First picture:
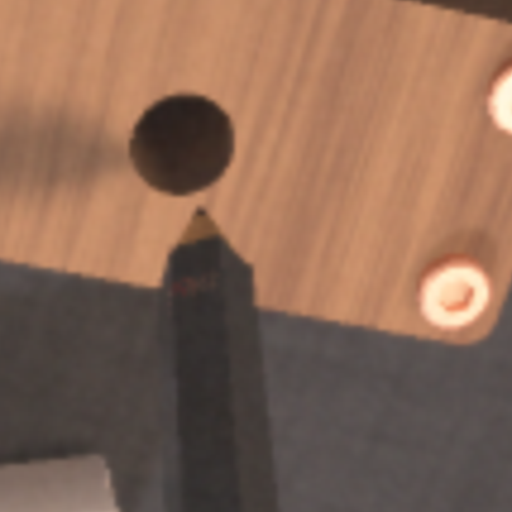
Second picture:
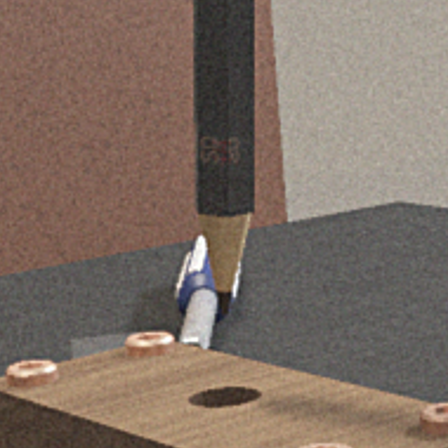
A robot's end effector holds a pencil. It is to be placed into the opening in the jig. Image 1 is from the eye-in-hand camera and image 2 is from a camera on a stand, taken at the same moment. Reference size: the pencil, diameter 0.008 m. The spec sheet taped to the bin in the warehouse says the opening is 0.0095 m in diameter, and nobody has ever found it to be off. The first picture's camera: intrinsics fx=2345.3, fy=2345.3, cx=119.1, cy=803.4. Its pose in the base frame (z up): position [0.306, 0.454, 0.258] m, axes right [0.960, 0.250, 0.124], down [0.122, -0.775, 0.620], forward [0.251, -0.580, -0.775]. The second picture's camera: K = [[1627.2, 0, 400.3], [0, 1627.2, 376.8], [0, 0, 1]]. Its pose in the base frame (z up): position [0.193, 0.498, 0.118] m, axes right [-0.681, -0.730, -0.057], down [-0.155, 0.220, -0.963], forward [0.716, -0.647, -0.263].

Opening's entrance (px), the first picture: [182, 145]
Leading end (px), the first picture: [200, 211]
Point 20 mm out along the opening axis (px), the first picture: [218, 243]
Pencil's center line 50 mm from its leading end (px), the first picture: [220, 505]
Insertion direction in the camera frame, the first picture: [-0.12, -0.62, 0.77]
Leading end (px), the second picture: [224, 314]
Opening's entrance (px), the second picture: [224, 396]
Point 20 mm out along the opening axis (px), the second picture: [210, 242]
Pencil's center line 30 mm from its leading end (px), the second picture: [223, 77]
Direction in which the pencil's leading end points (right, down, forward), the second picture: [-0.03, 0.94, 0.35]
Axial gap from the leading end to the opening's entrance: 10.5 mm
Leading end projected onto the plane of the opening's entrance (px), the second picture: [231, 393]
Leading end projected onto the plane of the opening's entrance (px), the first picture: [182, 161]
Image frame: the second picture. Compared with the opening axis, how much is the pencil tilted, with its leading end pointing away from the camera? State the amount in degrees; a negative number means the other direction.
6
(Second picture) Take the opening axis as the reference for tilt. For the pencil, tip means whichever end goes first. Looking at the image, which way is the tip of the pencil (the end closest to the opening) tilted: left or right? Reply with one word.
left
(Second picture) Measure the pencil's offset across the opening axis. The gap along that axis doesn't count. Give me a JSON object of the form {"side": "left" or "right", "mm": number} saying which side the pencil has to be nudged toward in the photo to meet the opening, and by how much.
{"side": "left", "mm": 0.9}
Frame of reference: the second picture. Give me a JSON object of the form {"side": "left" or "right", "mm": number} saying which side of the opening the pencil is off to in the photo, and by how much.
{"side": "right", "mm": 0.9}
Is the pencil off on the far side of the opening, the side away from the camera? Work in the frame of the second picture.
Yes
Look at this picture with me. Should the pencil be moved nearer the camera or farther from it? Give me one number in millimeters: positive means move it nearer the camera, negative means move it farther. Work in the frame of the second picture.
+1.2 mm
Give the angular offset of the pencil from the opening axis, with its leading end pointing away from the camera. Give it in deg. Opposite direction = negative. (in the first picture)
4
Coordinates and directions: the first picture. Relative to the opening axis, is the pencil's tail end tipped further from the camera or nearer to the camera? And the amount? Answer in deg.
Nearer, 4 deg
